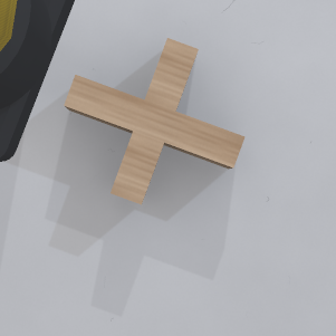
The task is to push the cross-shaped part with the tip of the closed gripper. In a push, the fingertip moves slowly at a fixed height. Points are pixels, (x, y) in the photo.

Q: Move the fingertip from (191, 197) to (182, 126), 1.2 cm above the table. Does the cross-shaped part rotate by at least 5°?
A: Yes.
